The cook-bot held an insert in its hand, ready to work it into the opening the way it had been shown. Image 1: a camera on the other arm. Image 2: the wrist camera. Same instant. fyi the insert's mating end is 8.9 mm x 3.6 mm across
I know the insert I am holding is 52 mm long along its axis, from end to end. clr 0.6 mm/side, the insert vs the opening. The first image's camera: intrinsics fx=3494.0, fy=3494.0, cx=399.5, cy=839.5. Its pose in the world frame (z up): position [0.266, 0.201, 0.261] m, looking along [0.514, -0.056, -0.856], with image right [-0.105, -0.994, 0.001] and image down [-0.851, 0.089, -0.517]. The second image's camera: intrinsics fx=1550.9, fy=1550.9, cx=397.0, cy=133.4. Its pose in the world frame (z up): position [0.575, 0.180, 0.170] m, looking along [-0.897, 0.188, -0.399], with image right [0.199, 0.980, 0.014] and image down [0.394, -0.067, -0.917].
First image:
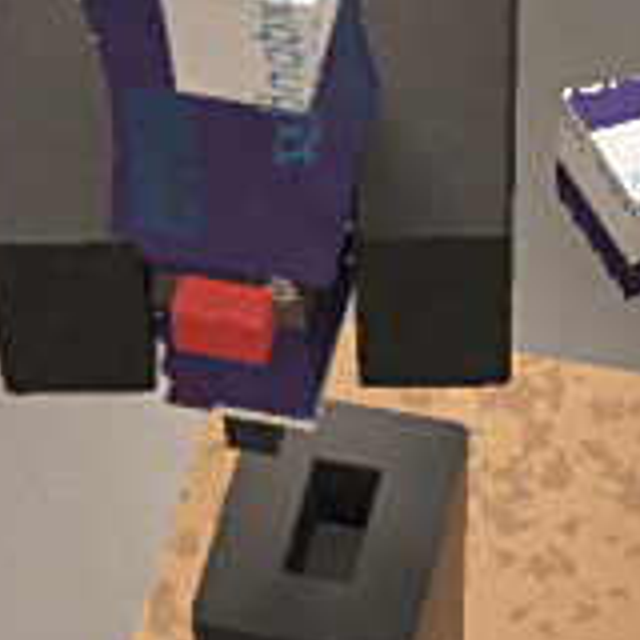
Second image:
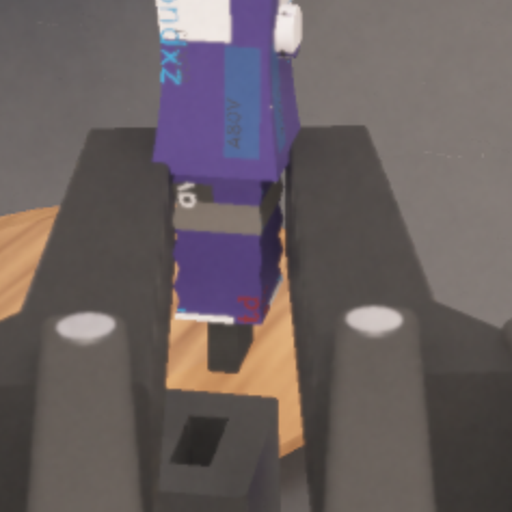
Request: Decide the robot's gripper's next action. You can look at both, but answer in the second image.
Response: Swing the insert's top 5 degrees towards the camera, pivoting on its tip. Move the insert 4.2 mm left and 1.1 mm away from the camera. Then guide it straight in.
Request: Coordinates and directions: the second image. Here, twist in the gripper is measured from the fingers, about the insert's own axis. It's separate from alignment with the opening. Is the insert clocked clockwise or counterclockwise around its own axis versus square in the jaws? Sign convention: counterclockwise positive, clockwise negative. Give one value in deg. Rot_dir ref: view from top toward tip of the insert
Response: -13
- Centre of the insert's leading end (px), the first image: [267, 401]
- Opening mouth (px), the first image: [332, 520]
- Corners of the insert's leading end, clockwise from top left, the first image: [258, 346], [306, 355], [278, 457], [228, 448]
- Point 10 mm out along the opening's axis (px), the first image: [330, 433]
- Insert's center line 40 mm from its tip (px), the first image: [232, 16]
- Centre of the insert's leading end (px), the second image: [231, 356]
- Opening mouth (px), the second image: [199, 439]
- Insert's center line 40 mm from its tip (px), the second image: [227, 31]
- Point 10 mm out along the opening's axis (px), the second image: [196, 369]
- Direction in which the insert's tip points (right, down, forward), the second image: [-0.02, 0.95, 0.32]
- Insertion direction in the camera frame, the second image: [-0.01, 0.92, 0.40]
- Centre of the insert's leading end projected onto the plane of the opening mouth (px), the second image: [234, 443]
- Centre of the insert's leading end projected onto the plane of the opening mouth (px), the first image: [273, 509]
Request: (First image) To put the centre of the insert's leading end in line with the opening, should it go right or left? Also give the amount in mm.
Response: Right, 4.2 mm
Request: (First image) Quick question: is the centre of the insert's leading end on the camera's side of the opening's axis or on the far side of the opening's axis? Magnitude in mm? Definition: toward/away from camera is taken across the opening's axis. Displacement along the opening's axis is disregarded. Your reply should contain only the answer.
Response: Far side, 1.2 mm
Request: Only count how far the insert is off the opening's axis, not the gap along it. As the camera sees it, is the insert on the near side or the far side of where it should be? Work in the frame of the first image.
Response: the far side
